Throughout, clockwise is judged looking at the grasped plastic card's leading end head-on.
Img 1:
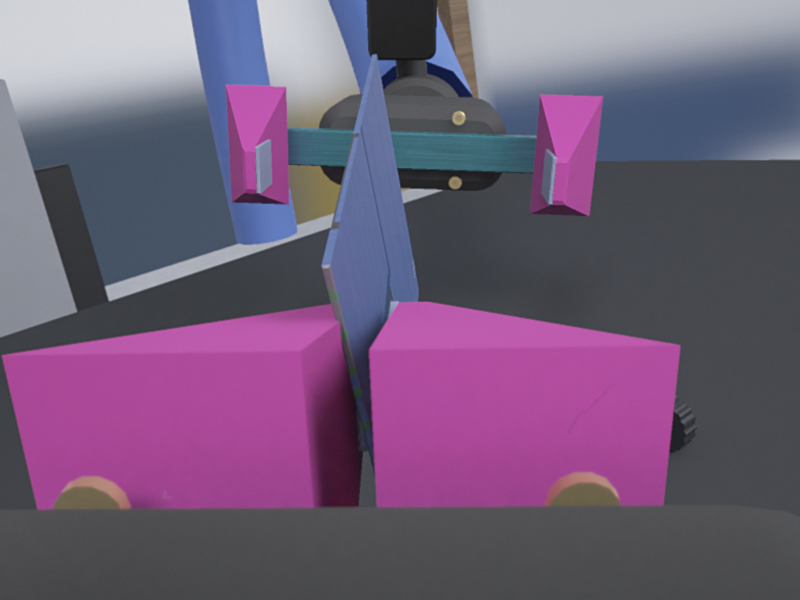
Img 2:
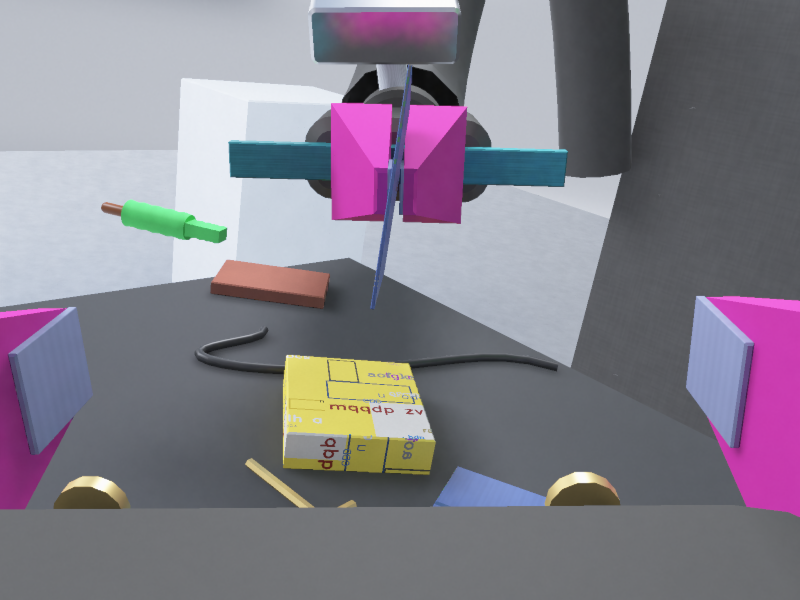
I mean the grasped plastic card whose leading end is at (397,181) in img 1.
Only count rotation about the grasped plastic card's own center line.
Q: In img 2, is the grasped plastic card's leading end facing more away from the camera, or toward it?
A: Toward
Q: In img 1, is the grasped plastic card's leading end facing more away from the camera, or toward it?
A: Away
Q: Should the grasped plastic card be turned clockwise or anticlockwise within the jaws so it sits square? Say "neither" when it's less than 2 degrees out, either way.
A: Anticlockwise
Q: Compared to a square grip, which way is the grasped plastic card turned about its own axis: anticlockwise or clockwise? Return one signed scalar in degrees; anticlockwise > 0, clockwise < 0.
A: -7
